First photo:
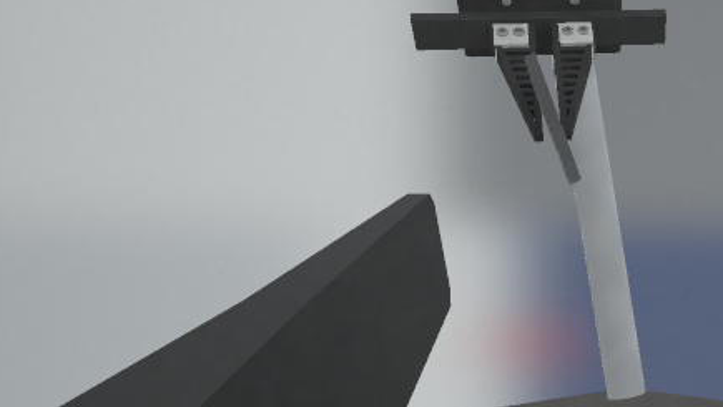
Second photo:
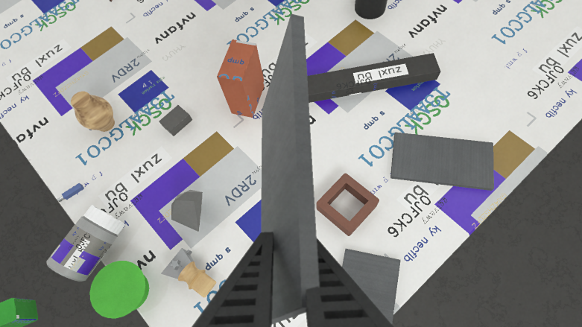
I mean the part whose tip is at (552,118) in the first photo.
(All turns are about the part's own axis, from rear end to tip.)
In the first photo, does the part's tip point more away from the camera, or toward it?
Toward
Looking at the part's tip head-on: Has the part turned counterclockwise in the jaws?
Yes
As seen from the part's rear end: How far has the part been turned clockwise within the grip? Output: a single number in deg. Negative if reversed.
16
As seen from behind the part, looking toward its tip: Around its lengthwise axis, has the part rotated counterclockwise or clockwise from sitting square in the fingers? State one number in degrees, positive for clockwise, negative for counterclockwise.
16
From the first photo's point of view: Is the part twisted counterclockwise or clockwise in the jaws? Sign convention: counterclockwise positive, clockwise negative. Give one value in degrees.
16
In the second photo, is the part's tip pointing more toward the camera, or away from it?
Away
